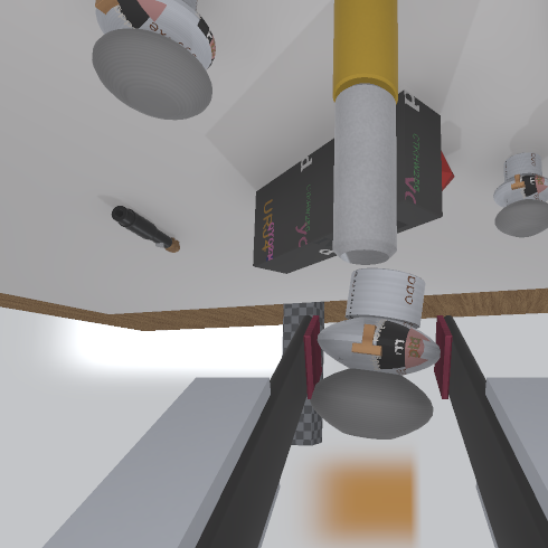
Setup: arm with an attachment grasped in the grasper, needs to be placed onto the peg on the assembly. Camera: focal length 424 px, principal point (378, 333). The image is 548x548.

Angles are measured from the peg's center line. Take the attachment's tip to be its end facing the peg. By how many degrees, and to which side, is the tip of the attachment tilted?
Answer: 7.8° to the right

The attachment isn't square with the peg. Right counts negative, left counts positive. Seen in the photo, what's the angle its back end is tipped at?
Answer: 7.8°

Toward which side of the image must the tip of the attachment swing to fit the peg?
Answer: Left

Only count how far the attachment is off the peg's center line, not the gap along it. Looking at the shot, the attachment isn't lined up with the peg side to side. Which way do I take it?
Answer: Left

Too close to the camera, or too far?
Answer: Too far.

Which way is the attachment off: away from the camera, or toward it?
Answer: away
